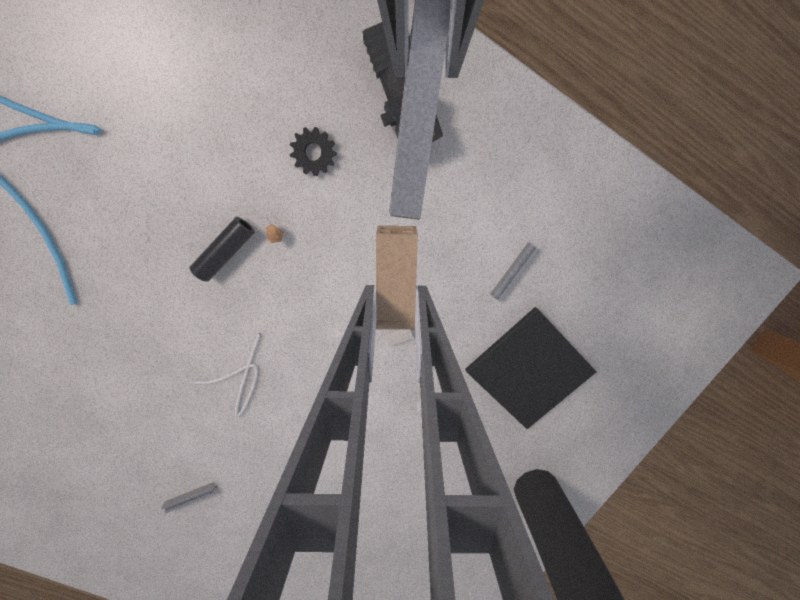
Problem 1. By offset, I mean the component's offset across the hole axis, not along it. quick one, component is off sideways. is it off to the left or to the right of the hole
to the right
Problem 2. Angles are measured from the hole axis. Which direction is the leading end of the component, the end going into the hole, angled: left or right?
left
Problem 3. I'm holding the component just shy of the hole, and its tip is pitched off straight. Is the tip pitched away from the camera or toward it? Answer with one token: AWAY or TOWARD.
TOWARD
